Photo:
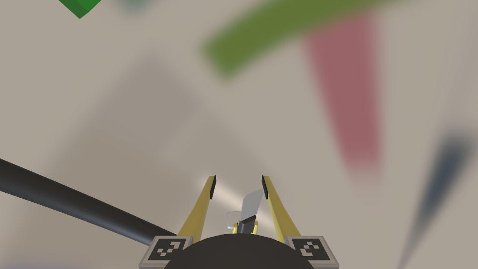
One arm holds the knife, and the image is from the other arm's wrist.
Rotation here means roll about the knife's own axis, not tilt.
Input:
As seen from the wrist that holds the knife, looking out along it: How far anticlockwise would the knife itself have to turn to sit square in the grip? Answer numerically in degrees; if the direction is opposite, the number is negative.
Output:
+18
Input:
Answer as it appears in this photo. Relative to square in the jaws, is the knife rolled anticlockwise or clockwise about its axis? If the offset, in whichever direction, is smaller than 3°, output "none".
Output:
Anticlockwise
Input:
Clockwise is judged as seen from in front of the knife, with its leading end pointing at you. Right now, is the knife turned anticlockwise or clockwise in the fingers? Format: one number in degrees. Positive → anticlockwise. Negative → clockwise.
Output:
+18
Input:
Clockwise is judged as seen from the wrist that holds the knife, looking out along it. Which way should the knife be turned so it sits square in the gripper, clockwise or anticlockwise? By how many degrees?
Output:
18° anticlockwise
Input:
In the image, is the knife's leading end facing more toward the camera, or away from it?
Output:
Toward
